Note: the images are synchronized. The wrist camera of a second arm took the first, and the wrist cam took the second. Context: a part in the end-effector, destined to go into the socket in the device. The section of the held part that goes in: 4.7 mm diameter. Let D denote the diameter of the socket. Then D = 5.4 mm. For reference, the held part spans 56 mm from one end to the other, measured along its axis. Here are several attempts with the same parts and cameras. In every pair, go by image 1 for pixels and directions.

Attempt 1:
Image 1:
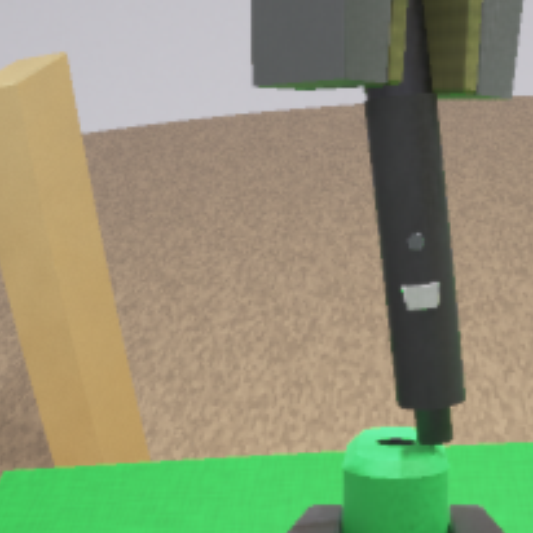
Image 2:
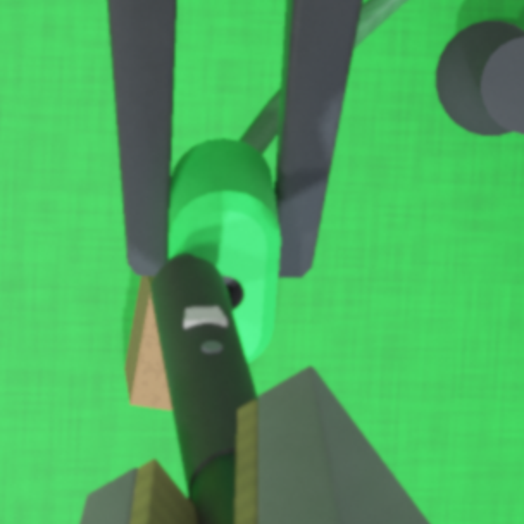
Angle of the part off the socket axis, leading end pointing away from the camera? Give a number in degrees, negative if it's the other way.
4

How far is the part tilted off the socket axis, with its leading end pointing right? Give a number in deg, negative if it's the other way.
6

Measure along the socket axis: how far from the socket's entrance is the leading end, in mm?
1.0 mm

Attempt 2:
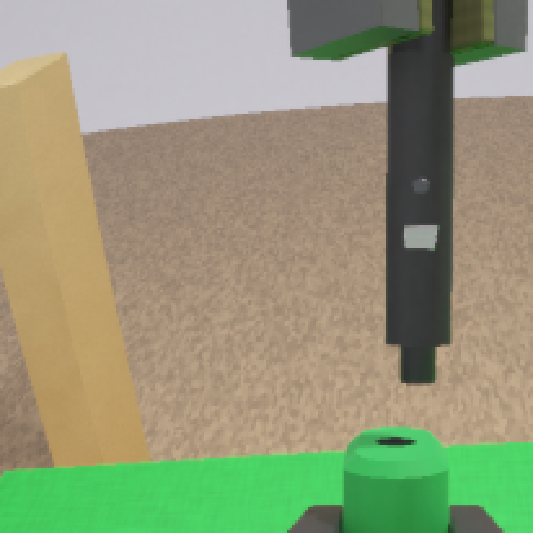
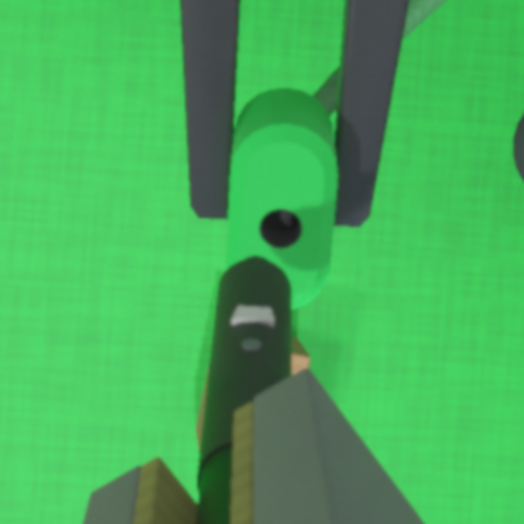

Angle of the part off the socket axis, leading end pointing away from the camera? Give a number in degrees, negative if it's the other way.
0

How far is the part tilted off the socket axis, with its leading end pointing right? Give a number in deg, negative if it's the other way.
0

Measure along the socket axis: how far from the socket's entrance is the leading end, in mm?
7.6 mm

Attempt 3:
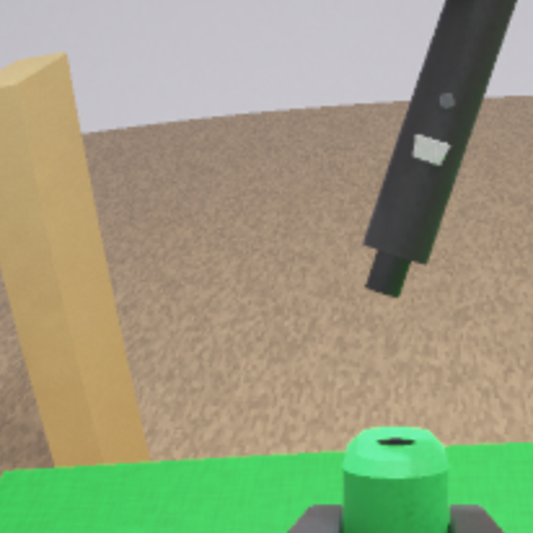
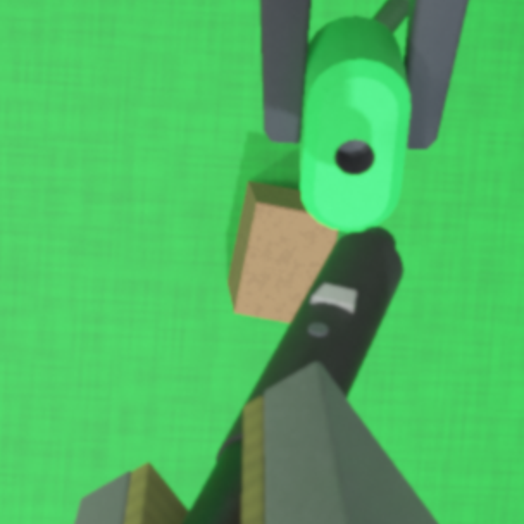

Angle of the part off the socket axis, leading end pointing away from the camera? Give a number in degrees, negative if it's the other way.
1

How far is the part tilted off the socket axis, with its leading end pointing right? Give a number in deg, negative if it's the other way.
-18

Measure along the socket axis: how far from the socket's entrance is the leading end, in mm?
19.6 mm
